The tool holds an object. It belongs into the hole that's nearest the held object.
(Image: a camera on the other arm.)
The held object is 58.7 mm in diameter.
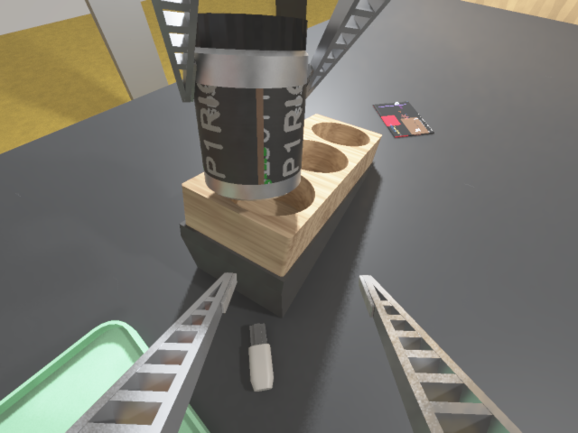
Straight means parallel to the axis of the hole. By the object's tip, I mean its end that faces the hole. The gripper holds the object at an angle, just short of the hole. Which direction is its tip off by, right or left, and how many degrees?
Right, 6 degrees
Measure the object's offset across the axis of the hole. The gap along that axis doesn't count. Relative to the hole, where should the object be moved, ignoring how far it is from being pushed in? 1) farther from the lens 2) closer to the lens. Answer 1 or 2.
1
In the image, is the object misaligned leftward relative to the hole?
Yes
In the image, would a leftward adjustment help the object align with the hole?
No
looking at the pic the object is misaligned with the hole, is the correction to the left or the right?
to the right
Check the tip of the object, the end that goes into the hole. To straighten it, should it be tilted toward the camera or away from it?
Away from it
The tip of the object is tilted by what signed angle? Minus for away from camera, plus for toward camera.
+6°
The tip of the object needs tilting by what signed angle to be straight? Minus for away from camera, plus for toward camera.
-6°
